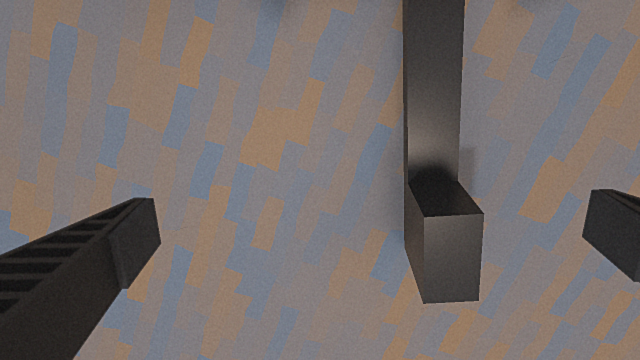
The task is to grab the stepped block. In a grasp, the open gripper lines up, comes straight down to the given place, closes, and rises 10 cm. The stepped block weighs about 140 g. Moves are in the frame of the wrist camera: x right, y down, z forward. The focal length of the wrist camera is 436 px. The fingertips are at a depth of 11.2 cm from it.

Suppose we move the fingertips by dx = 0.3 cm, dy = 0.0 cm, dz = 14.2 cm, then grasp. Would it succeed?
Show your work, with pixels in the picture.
Open fingertips: [252, 197] and [441, 194]
Their height above the table: 3.4 cm
Way in: a finger hits the stepped block at [455, 226].
Answer: No

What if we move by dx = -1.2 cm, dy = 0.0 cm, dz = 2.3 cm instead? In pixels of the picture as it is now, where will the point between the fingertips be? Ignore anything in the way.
[322, 210]

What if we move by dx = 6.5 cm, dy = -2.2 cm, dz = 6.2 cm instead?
[513, 148]

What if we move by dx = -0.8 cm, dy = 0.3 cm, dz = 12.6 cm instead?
[328, 203]

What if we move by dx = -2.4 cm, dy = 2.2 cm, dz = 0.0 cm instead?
[277, 300]
